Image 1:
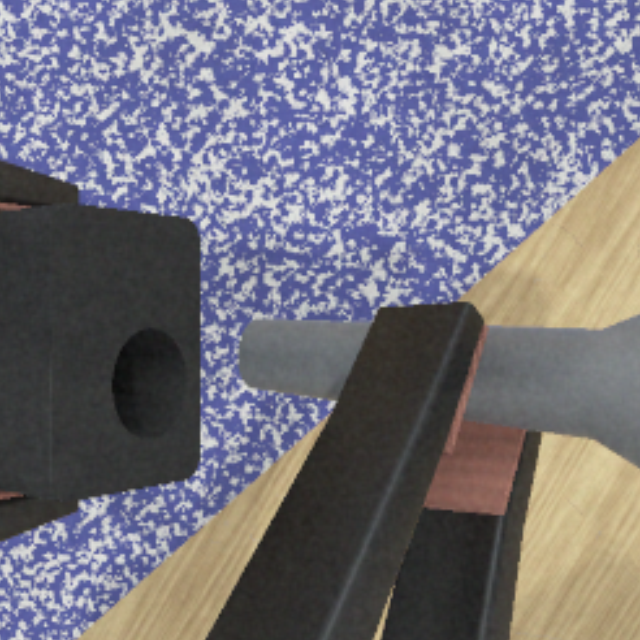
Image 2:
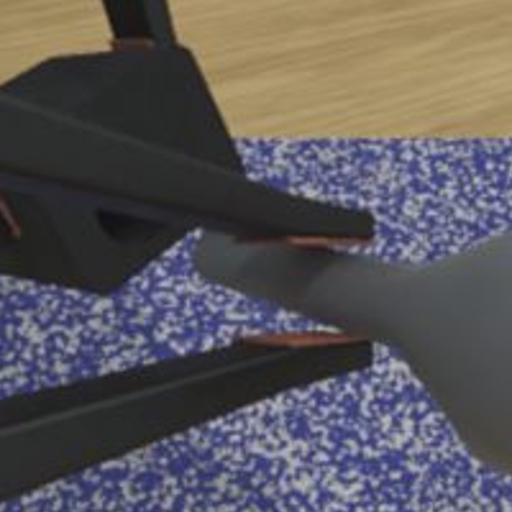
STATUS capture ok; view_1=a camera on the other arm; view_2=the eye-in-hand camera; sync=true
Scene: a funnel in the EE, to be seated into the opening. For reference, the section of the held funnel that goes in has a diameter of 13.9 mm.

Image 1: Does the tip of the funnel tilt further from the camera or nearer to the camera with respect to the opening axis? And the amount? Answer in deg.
5 degrees nearer

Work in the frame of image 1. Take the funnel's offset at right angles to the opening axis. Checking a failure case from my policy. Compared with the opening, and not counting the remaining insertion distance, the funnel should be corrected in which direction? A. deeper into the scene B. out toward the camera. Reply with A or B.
B

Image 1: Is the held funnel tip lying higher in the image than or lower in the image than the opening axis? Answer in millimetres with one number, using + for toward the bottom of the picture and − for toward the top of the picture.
-5.3

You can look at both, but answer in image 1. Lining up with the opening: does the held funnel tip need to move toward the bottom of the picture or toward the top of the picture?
down
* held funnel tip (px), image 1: (256, 353)
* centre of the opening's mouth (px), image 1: (151, 383)
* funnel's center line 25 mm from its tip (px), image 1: (409, 367)
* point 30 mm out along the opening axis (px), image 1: (319, 393)
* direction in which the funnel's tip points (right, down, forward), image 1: [-0.78, -0.06, 0.62]
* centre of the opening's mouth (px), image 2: (135, 200)
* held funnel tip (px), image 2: (216, 254)
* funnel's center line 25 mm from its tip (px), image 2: (306, 279)
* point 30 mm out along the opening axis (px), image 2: (240, 209)
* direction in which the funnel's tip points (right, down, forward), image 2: [-0.76, -0.18, 0.63]
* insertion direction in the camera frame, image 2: [-0.77, -0.08, 0.63]
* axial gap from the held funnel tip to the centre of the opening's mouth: 9.6 mm
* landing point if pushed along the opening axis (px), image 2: (184, 249)
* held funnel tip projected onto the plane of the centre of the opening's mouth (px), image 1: (208, 352)

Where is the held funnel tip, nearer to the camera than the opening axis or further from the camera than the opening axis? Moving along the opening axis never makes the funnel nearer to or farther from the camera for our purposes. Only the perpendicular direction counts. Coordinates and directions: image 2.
further
